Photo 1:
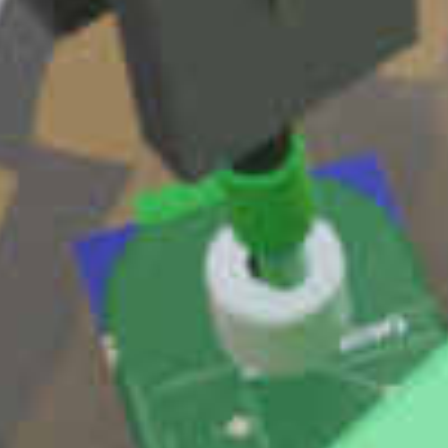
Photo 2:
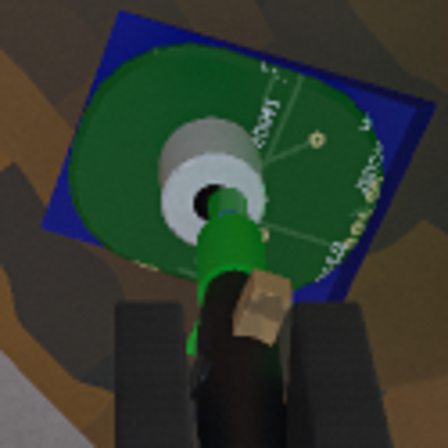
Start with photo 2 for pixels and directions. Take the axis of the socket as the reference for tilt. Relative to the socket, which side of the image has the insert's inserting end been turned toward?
Right

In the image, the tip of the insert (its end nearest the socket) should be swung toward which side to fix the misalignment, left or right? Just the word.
left

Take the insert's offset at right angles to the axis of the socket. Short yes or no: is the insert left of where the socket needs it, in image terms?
No
